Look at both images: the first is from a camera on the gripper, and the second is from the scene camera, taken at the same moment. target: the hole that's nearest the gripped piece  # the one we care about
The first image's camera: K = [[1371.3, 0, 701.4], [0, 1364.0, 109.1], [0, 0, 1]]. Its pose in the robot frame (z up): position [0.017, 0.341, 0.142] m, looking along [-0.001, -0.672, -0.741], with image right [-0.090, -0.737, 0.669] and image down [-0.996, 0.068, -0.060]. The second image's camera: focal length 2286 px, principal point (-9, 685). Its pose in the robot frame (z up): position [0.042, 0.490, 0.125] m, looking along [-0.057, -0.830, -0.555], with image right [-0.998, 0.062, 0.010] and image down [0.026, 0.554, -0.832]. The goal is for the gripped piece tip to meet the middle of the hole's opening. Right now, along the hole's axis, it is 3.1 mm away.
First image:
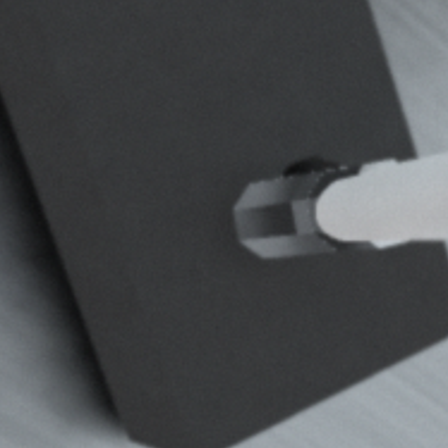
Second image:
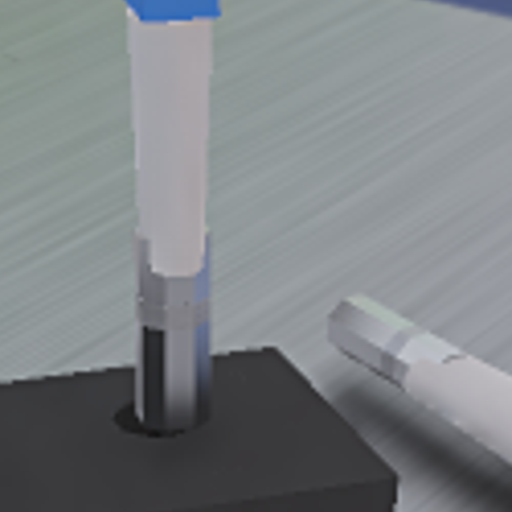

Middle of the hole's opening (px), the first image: (315, 198)
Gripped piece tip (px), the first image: (268, 218)
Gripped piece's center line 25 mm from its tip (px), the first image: (425, 198)
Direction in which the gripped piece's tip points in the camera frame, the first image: [-0.72, 0.12, 0.69]
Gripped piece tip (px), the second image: (173, 418)
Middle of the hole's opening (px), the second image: (153, 417)
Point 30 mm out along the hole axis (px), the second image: (168, 134)
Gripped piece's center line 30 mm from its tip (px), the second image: (170, 119)
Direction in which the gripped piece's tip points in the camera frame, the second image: [0.05, 0.87, 0.49]
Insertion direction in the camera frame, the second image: [-0.01, 0.83, 0.55]
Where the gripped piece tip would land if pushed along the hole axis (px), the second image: (172, 446)
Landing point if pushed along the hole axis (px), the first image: (254, 218)
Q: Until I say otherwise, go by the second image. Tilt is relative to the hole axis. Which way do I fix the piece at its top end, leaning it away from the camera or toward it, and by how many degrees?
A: Toward the camera, 4°
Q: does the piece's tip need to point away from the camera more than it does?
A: yes
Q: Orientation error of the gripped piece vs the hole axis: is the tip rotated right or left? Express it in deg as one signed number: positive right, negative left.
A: +4
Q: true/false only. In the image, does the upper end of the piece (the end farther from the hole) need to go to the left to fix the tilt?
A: false
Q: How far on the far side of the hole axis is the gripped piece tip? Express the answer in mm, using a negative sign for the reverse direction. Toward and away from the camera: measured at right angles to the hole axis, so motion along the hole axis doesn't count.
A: -6.1
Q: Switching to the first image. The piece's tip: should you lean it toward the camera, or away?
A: away
